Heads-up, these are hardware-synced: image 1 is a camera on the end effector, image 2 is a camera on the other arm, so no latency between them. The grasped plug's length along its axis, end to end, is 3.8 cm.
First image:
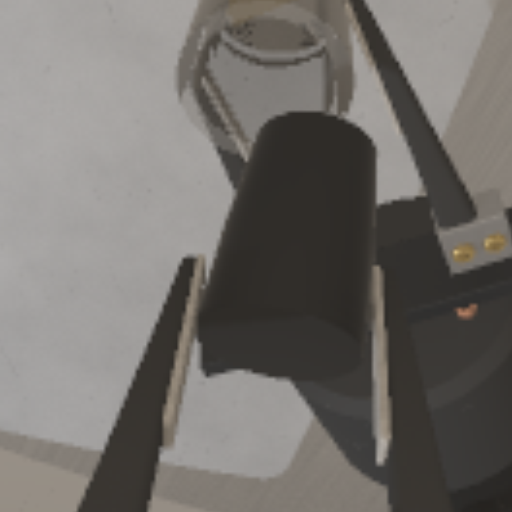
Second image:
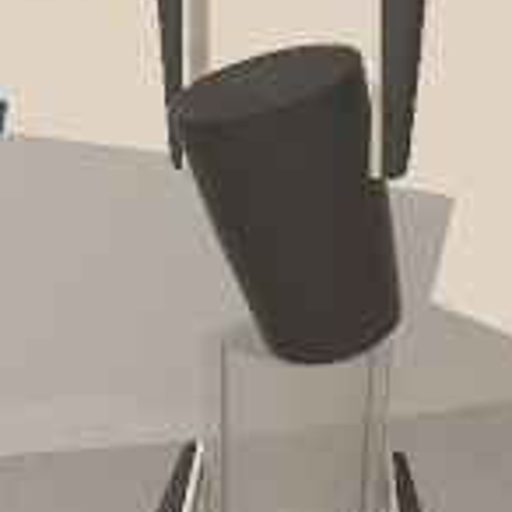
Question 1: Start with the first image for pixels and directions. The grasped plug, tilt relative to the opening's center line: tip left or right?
right
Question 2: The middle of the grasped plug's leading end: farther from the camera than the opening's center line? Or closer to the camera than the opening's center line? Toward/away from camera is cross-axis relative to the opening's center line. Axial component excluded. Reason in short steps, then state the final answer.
The first image: tip at (316, 150), opening at (264, 83)
The second image: tip at (332, 319), opening at (297, 338)
Let g be the gap along the axis, d the offset away from the first image's camera, and s the offset to the right in the first image
s ≈ 9.8 mm
In the first image it looks 10.4 mm out along the axis: 0.44 g + 0.9 d - 0.06 s = 10.4
In the second image it looks 2.9 mm out along the axis: 0.96 g - 0.24 d - 0.11 s = 2.9
Solving: g = 6.4 mm, d = 9.1 mm
Final answer: farther
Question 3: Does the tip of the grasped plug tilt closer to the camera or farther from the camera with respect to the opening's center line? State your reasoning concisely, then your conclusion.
If it were straight, the grasped plug would be seen about 30° from end-on
It's seen about 54° from end-on
Its tail end leans 54 - 30 = 24° farther from the camera, so its tip points closer to the camera
Final answer: closer
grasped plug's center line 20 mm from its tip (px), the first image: (297, 248)
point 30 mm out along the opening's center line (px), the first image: (252, 172)
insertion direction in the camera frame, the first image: [0.11, -0.42, 0.90]
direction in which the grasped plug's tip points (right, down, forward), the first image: [0.22, -0.73, 0.65]
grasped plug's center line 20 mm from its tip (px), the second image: (298, 199)
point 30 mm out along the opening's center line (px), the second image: (300, 153)
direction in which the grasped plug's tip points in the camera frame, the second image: [0.29, 0.85, 0.44]
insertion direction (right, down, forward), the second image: [0.00, 0.99, 0.17]
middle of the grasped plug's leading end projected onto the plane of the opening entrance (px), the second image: (330, 361)
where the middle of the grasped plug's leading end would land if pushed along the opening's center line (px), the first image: (316, 132)
